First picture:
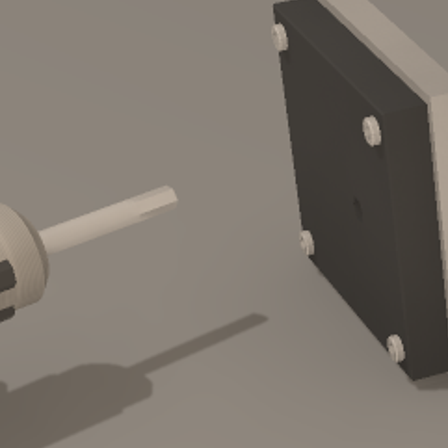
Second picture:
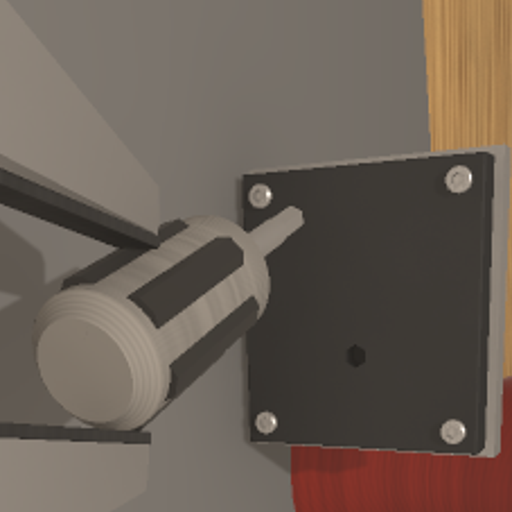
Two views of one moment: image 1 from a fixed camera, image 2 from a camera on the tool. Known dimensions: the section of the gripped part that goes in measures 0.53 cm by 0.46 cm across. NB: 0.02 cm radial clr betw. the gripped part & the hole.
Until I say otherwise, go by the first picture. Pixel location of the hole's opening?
(358, 209)
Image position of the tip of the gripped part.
(172, 196)
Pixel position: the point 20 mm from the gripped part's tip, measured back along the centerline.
(93, 225)
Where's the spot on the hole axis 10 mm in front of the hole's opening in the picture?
(313, 220)
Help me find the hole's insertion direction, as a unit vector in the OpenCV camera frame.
[0.90, -0.28, 0.32]
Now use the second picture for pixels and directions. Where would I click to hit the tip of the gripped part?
(292, 218)
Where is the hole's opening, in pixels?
(355, 356)
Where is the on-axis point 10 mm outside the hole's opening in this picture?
(340, 360)
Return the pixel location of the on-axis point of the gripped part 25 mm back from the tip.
(244, 253)
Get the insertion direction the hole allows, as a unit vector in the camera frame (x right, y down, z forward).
[0.46, -0.22, 0.86]
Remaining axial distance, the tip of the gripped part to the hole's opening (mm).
31.5 mm
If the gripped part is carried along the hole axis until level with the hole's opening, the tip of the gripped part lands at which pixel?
(346, 223)
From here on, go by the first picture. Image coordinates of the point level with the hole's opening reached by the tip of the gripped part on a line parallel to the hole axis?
(309, 164)
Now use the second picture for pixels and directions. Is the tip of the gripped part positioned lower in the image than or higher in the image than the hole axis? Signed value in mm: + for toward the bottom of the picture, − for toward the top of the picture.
-31.4
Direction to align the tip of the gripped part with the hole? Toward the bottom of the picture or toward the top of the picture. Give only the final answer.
Down
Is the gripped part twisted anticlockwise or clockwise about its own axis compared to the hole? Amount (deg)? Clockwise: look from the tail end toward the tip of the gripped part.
Anticlockwise, 1°
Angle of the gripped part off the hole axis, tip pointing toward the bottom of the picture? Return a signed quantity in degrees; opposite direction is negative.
-17
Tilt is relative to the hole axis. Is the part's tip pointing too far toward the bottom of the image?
No
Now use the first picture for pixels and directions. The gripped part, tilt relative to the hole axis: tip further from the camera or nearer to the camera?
Further
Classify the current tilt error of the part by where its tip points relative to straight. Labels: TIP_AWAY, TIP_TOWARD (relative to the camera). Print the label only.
TIP_AWAY
